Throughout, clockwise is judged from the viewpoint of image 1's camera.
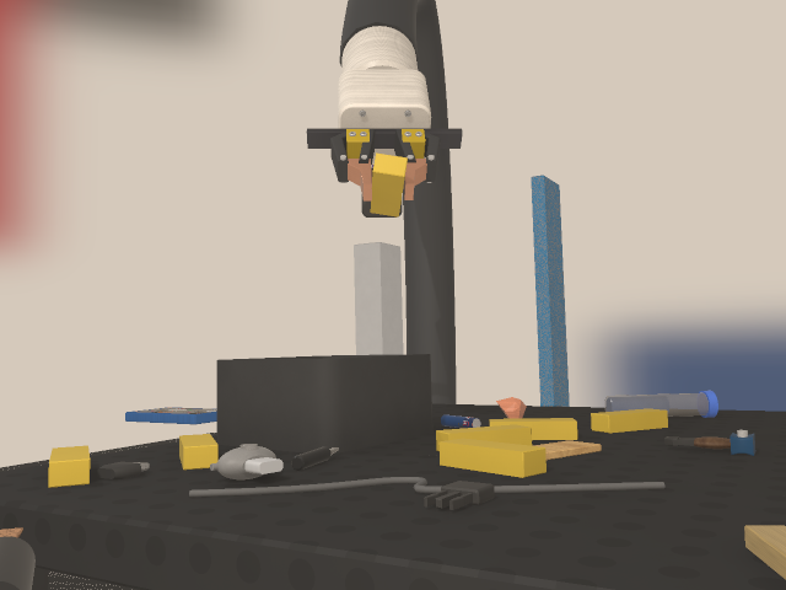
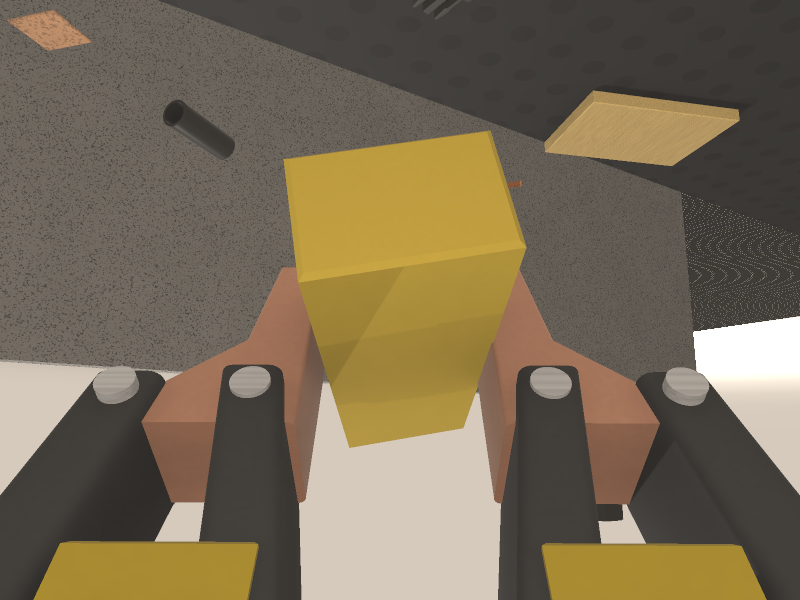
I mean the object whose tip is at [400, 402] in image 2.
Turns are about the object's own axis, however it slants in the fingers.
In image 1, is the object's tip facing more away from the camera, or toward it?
Toward

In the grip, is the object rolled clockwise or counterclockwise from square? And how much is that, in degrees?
10° clockwise

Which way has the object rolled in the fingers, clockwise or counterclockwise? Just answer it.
Clockwise
